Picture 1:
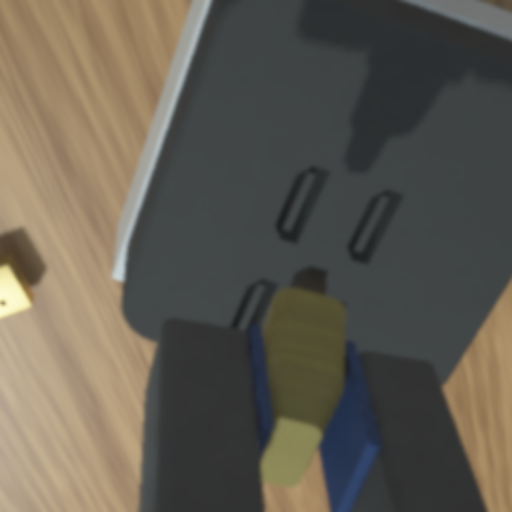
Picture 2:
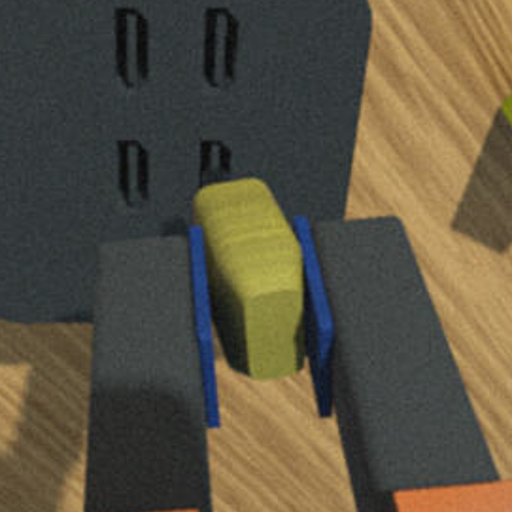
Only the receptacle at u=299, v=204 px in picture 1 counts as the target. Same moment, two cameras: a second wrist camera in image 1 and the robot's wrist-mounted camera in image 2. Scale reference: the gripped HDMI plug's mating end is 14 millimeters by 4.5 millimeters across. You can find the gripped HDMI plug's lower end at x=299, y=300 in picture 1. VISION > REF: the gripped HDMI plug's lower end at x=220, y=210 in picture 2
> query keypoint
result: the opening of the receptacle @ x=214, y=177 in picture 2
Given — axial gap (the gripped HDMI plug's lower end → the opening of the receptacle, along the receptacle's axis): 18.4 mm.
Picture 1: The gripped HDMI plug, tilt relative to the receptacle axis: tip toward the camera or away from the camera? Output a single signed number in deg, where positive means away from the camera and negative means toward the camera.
-2.8

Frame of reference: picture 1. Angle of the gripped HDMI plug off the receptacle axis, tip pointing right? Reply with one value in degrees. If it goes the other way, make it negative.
10.6

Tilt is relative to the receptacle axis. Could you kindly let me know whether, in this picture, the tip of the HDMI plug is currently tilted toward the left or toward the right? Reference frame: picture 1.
The tip is tilted toward the right.

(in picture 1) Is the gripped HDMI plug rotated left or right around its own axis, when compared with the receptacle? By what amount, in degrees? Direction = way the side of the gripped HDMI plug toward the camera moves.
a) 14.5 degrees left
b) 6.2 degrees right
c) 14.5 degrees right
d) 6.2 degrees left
d

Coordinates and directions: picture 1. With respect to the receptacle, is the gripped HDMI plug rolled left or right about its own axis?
Left

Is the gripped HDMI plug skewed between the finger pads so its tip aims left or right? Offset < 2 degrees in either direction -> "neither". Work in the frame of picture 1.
Right

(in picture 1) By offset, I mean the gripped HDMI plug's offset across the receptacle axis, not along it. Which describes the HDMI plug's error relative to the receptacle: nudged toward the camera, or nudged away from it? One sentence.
It's nudged away from the camera.
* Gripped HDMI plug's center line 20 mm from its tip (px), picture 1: x=290, y=392
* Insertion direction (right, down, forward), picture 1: [-0.04, -0.56, 0.83]
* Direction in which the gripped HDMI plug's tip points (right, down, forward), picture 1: [0.13, -0.62, 0.77]
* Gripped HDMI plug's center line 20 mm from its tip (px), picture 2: x=253, y=284
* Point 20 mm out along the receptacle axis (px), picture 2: x=223, y=254
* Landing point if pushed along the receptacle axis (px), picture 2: x=212, y=142
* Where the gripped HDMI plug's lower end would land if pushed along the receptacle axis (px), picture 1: x=287, y=239
